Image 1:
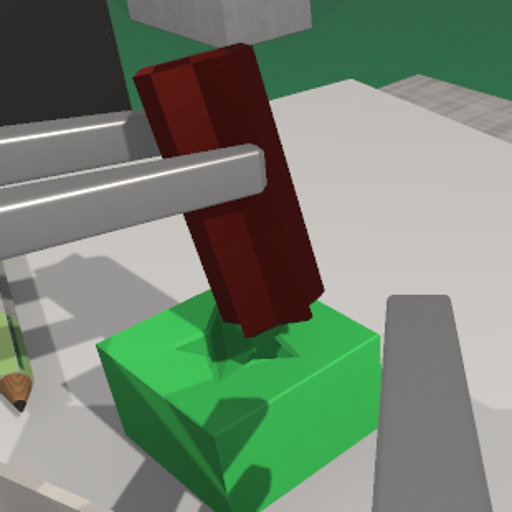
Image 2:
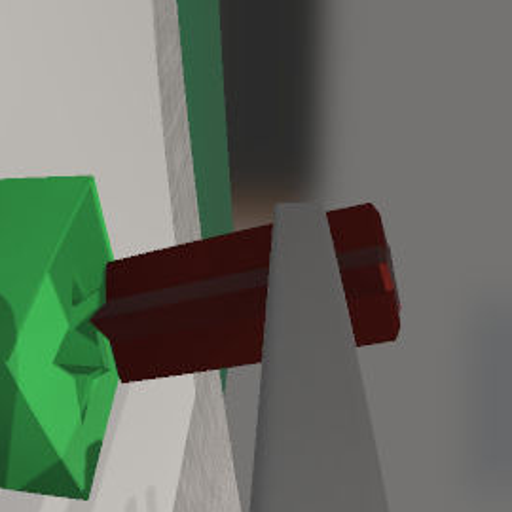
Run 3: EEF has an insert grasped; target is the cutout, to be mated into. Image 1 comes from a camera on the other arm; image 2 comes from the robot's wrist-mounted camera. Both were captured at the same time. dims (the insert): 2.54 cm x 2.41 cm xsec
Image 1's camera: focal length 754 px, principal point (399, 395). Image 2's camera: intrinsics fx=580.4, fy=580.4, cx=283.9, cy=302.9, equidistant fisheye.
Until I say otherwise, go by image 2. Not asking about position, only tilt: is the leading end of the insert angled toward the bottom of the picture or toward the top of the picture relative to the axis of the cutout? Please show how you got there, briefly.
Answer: Leading end at (119, 323)
50 mm back along its center line: (351, 279)
If it were straight, that would be at (356, 332)
The difference has a component of 48.9 px toward the top of the picture
At about 5.1 px/mm, that's 48.9 / 5.1 = 9.6 mm
Its back end leans asin(9.6 / 50) = 11° that way, so its leading end points toward the bottom of the picture
Answer: Down
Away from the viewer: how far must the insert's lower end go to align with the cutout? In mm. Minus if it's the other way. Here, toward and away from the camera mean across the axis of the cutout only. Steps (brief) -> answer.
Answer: Image 2: leading end at (119, 323), cutout at (86, 341)
Image 1: leading end at (277, 316), cutout at (238, 338)
Let g be the gap along the axis, d the offset away from image 2's camera, and s the offset downward in image 2
s ≈ -3.8 mm
In image 2 it looks 6.8 mm out along the axis: 0.93 g + 0.36 d + 0.01 s = 6.8
In image 1 it looks 9.7 mm across the axis (right is positive): 0.95 d - 0.3 s = 9.7
Solving: g = 3.9 mm, d = 9.0 mm
Answer: -9.0
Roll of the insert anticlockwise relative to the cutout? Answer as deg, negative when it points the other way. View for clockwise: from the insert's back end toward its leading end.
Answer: -15
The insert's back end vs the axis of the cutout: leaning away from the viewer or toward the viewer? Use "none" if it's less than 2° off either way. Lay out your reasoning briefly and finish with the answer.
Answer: If it were straight, the insert would be seen about 72° from end-on
It's seen about 59° from end-on
Its back end leans 72 - 59 = 13° toward the viewer, so its leading end points away from the viewer
Answer: Toward
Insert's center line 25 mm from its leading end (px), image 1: (243, 214)
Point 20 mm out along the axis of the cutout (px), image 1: (225, 264)
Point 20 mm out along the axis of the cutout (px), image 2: (183, 345)
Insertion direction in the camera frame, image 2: [-1.00, -0.03, 0.03]
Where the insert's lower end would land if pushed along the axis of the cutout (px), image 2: (102, 323)
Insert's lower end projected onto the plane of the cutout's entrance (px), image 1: (278, 329)
